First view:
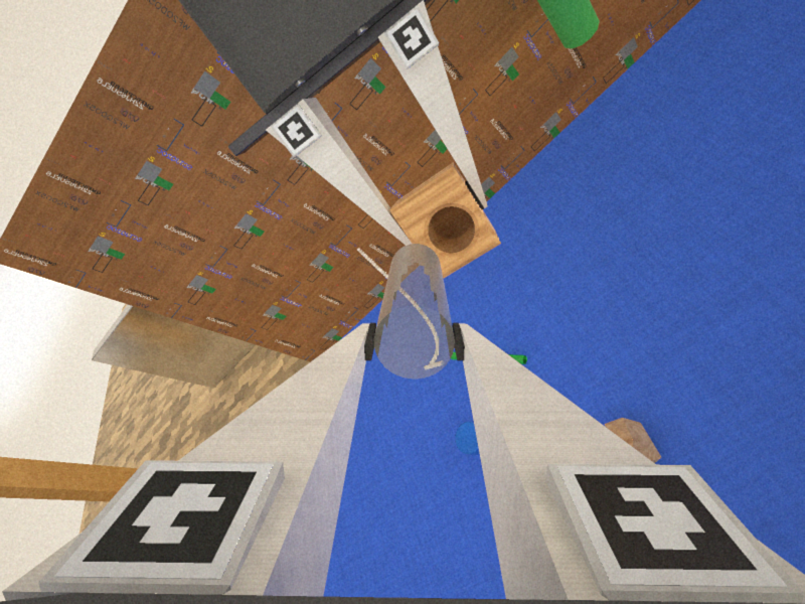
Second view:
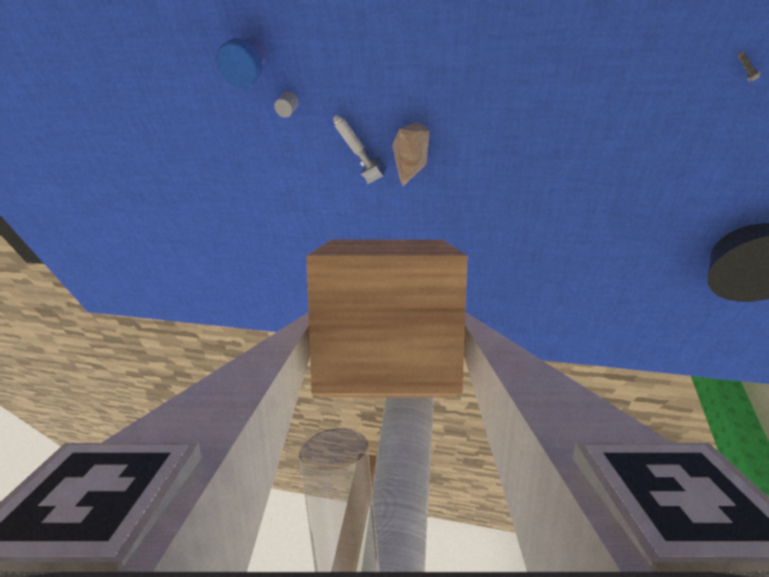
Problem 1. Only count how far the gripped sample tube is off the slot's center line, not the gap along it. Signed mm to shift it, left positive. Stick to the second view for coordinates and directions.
-19 mm
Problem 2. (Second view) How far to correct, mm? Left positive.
-19 mm
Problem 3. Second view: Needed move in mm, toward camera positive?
2 mm
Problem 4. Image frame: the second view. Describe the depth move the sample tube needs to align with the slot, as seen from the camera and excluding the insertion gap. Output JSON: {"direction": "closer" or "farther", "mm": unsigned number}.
{"direction": "closer", "mm": 2}
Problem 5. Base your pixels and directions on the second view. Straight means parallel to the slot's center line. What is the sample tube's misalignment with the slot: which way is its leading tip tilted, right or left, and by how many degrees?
Left, 4 degrees
